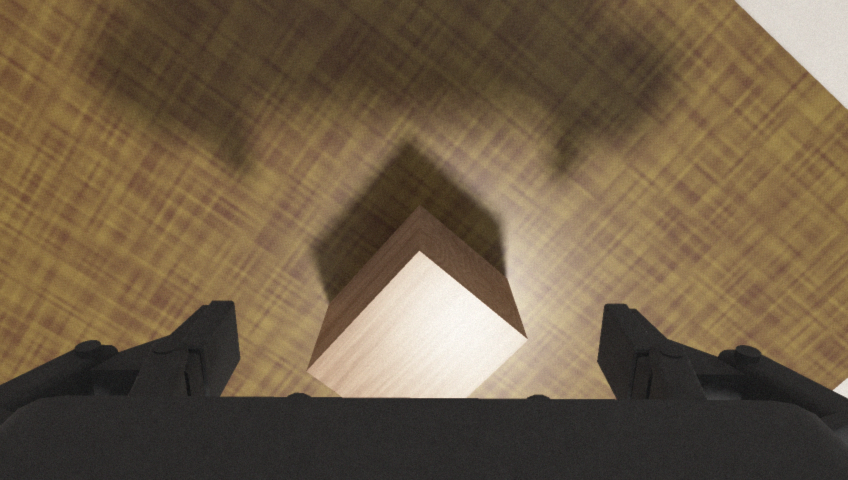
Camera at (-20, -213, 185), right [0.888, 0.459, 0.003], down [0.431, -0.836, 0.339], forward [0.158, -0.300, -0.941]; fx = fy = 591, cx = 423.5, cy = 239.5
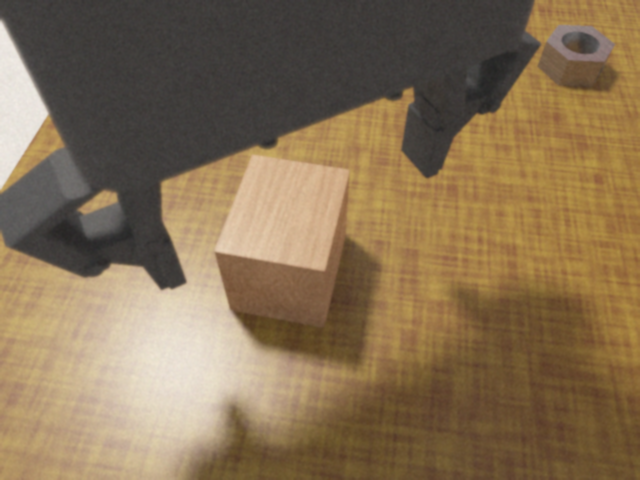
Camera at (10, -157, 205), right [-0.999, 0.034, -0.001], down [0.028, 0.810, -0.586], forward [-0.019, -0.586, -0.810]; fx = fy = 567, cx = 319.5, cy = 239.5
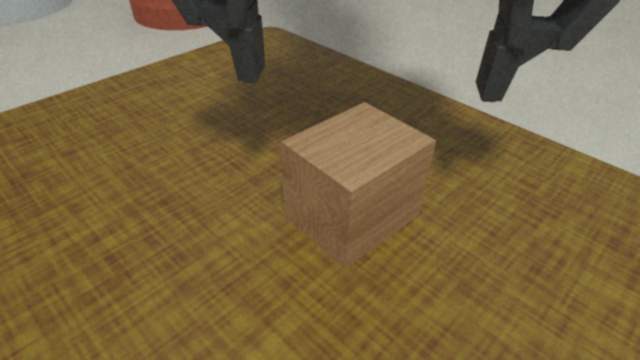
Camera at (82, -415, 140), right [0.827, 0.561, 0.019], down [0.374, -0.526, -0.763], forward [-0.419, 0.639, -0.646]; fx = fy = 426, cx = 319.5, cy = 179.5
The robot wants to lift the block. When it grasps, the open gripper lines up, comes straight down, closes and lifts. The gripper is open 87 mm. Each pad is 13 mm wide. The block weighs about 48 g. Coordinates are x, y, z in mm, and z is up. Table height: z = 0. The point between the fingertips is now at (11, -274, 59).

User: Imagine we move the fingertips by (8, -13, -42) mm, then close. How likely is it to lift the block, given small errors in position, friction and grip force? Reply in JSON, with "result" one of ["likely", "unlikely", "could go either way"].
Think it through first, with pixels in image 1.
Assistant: Open fingertips: (286, 308) and (562, 310)
Their height above the table: 17 mm
Way in: clear.
The fingers overlap it by 25 mm from their tips.
Width at the pads: 60 mm
Once gripped, the pads press on it head-on.
Weight: about 48 g
Center of mass: (416, 320), 2 mm horizontally from the middle of where it's gripped
The pads can hold that.
Answer: {"result": "likely"}
